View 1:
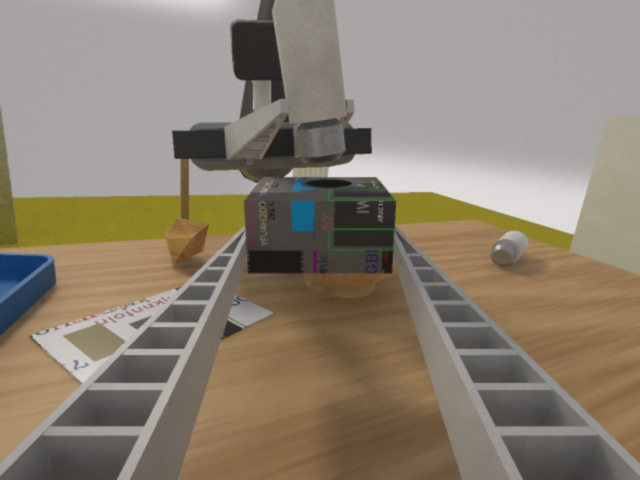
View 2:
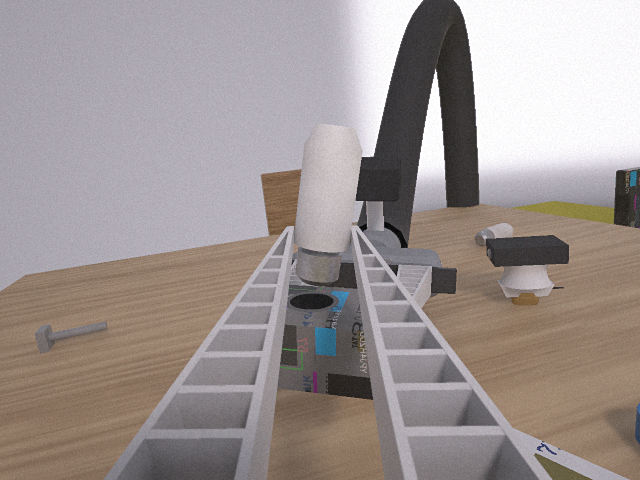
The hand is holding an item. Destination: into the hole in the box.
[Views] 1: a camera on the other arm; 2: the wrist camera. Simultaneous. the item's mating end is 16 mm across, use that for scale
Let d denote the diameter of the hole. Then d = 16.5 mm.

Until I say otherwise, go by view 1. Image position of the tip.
[323, 159]
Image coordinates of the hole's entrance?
[329, 183]
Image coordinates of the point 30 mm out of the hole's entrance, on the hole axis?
[329, 95]
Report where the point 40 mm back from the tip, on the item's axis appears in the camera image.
[307, 36]
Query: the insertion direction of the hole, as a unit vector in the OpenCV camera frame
[0.00, 0.95, 0.31]
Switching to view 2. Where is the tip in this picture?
[316, 280]
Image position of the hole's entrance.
[311, 301]
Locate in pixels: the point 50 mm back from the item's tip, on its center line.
[334, 142]
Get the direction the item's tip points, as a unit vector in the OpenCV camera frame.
[-0.12, 0.96, 0.24]
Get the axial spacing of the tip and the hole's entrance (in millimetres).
8.4 mm
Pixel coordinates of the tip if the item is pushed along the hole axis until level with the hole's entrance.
[316, 302]
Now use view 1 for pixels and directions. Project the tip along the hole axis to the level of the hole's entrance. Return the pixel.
[323, 183]
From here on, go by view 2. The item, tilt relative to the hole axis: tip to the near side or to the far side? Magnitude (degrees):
Far side, 1 degree
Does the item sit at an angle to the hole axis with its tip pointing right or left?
Left
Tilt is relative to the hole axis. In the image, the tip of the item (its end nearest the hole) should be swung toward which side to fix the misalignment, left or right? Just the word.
right
